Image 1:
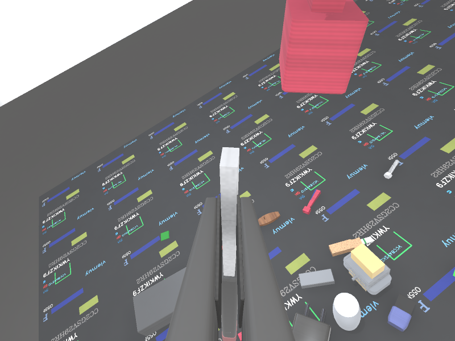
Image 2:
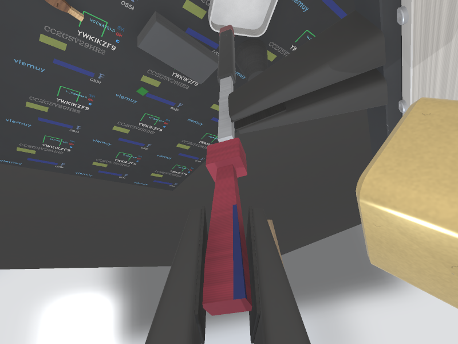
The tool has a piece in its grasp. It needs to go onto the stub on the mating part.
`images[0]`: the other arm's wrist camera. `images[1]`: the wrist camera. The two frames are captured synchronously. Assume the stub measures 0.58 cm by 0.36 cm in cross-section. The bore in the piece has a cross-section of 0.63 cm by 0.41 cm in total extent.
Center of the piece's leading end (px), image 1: (308, 75)
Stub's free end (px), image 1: (229, 156)
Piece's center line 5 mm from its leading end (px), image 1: (316, 37)
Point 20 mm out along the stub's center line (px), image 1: (229, 58)
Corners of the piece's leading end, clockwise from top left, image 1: (278, 59), (331, 60), (345, 95), (281, 93)
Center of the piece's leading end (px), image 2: (226, 150)
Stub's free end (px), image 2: (226, 140)
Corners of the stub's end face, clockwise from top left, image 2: (217, 139), (231, 135), (234, 142), (220, 146)
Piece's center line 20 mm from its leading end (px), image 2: (227, 201)
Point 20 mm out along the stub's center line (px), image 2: (225, 178)
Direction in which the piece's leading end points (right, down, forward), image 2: [-0.01, -0.71, 0.70]
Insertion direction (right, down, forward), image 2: [0.00, -0.71, 0.71]
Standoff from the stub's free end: 20 mm
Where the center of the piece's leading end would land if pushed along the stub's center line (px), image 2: (226, 114)
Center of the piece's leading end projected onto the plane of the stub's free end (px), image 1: (287, 175)

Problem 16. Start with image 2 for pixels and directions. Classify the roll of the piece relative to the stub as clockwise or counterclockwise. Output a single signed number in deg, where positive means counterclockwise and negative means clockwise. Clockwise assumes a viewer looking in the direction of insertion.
0

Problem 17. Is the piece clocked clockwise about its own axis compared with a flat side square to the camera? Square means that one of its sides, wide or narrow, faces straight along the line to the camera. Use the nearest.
No

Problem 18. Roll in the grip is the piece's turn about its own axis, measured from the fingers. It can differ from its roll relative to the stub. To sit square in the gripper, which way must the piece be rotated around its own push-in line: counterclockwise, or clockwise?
It must be rotated clockwise, by 19 degrees.

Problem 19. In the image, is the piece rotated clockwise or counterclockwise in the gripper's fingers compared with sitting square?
counterclockwise

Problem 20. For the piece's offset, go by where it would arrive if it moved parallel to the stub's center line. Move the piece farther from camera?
Yes

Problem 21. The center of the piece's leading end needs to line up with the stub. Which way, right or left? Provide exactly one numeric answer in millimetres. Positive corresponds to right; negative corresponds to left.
0
